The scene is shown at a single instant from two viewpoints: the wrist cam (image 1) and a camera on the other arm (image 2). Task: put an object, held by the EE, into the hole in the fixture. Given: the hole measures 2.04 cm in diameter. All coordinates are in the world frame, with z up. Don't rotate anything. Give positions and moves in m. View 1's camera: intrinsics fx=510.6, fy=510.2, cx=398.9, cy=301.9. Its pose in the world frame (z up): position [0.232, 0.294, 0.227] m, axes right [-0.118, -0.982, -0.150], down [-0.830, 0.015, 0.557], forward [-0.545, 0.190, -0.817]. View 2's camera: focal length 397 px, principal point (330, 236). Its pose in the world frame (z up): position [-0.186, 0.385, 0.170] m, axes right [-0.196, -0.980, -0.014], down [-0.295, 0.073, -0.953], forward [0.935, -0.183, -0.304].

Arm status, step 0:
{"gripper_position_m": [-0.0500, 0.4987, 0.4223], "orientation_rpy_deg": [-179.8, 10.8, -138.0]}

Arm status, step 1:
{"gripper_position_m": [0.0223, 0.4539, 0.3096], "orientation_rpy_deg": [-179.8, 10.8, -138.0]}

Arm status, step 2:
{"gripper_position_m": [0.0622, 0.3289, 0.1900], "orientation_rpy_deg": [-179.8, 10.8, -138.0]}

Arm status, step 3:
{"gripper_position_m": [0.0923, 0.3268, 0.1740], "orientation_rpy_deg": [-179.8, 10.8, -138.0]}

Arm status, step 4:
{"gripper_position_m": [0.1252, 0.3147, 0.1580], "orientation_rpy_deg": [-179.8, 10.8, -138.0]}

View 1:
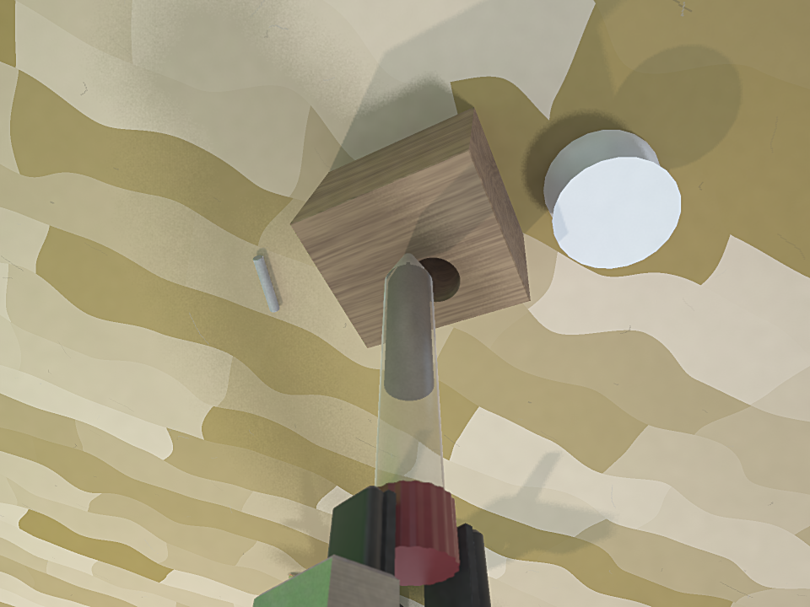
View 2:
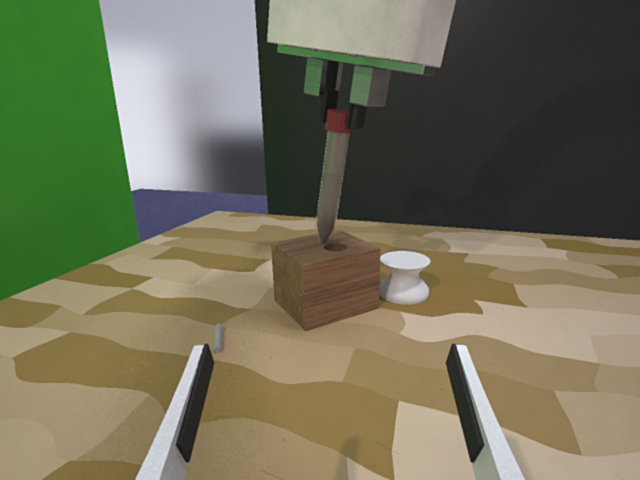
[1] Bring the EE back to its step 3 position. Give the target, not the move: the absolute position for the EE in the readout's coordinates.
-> [0.0923, 0.3268, 0.1740]

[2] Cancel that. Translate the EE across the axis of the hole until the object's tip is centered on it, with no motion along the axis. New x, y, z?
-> [0.1145, 0.3057, 0.1580]

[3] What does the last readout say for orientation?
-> [-179.8, 10.8, -138.0]
